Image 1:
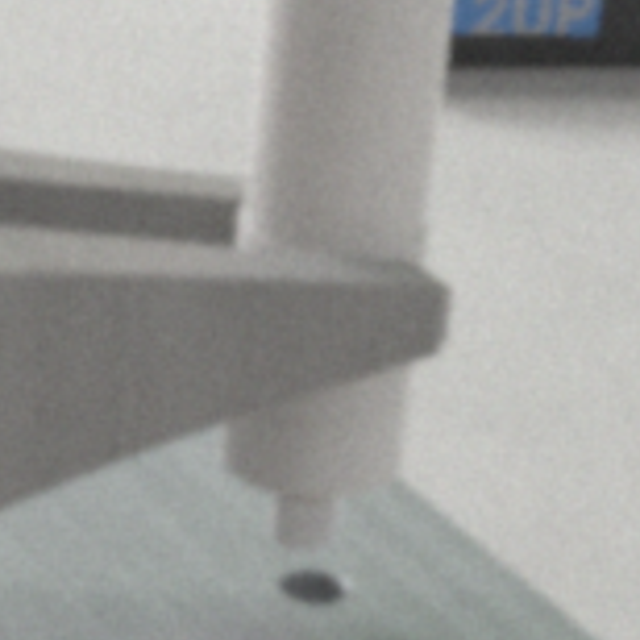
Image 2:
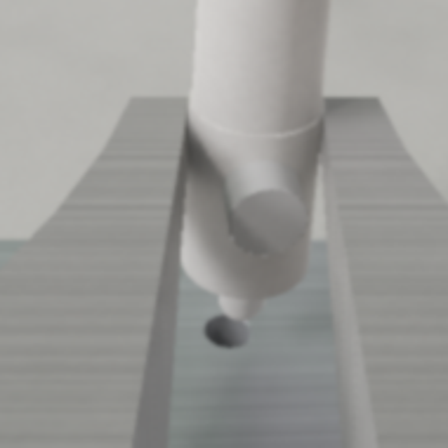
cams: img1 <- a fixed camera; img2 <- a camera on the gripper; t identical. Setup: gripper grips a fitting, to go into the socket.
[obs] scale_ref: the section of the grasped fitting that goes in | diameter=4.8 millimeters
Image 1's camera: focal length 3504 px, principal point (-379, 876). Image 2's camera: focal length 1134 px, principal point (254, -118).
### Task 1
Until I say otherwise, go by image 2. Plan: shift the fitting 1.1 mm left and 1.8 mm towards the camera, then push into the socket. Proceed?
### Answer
No. That move goes the wrong way. Swing the fitting's top 2 degrees right, pivoting on its tip. Shift the fitting 1.1 mm left and 1.8 mm away from the camera. Then guide it straight in.
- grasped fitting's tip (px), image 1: (302, 539)
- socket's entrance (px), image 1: (313, 587)
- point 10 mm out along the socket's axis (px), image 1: (329, 464)
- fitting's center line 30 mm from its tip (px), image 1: (343, 137)
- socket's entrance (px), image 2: (227, 330)
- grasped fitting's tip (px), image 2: (241, 307)
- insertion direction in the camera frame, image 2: [-0.11, 0.94, 0.33]
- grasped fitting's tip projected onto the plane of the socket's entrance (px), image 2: (236, 344)
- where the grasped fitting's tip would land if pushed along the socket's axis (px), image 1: (295, 596)
